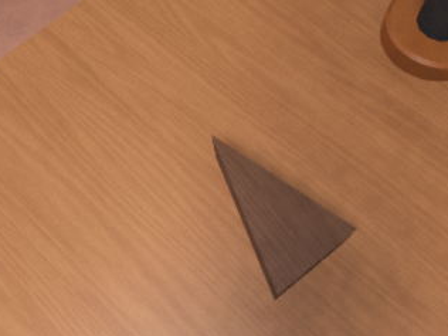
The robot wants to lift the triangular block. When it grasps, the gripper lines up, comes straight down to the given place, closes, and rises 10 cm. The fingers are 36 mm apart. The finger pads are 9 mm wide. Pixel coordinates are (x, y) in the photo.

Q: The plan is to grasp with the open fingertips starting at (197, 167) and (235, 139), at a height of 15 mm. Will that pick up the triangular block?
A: Yes.
